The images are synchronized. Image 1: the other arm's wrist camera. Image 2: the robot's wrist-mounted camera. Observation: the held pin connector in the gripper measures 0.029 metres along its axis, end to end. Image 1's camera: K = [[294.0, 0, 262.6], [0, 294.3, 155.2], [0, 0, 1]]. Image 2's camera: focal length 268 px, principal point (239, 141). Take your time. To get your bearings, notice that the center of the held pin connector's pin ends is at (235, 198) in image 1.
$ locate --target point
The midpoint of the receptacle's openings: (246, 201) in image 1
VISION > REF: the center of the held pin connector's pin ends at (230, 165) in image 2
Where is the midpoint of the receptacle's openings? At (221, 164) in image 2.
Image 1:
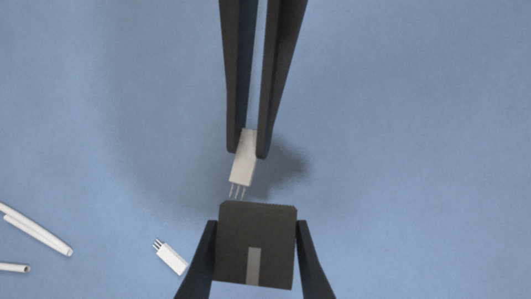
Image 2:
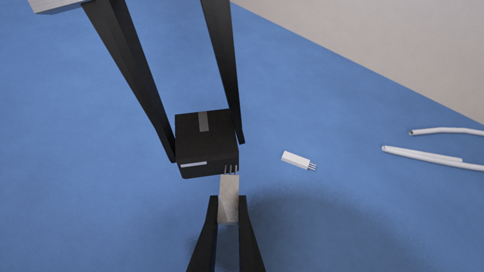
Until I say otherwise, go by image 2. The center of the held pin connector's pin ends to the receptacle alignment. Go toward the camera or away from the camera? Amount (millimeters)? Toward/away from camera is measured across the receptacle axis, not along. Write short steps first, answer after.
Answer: Image 2: leading end at (230, 165), receptacle at (221, 164)
Image 1: leading end at (235, 198), receptacle at (246, 201)
Let g be the gap along the axis, d the offset away from image 2's camera, and s the offset to the right in image 2
s ≈ 4.5 mm
In image 2 it looks 1.0 mm out along the axis: 0.86 g + 0.51 d - 0.01 s = 1.0
In image 1 it looks 0.9 mm out along the axis: 1.0 g + 0.01 d = 0.9
Solving: g = 0.9 mm, d = 0.5 mm
So: Toward, 0.5 mm
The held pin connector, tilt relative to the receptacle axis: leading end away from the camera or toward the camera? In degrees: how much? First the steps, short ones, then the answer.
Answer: If it were straight, the held pin connector would be seen about 60° from end-on
It's seen about 57° from end-on
Its back end leans 60 - 57 = 3° toward the camera, so its leading end points away from the camera
So: Away, 3 degrees
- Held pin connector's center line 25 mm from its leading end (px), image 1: (251, 140)
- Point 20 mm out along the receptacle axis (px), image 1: (250, 153)
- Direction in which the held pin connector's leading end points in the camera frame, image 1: [-0.25, 0.97, -0.07]
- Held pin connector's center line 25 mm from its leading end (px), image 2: (227, 214)
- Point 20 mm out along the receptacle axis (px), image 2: (226, 203)
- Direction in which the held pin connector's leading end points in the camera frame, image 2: [0.02, -0.78, 0.62]
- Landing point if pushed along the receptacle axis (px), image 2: (230, 164)
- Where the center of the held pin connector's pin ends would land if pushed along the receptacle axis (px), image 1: (235, 200)
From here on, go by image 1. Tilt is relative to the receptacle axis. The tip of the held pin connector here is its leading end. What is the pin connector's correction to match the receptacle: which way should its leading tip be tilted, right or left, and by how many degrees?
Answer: Right, 9 degrees
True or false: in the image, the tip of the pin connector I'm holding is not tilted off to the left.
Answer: False
